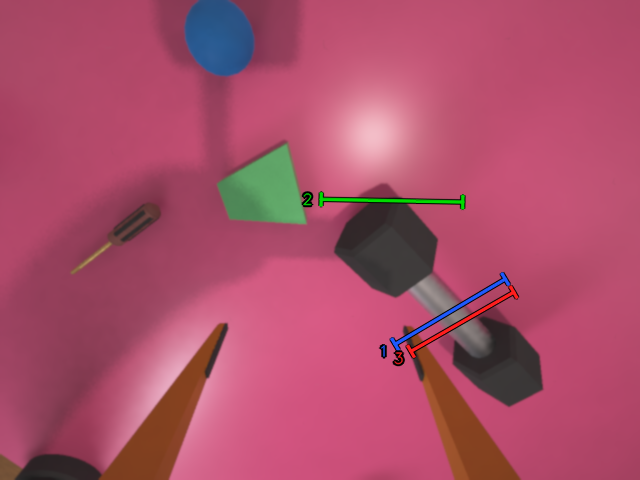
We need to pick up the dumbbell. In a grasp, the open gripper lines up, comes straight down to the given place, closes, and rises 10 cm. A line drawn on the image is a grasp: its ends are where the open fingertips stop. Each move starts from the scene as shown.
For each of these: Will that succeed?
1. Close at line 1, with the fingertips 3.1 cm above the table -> No.
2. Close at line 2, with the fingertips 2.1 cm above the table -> No.
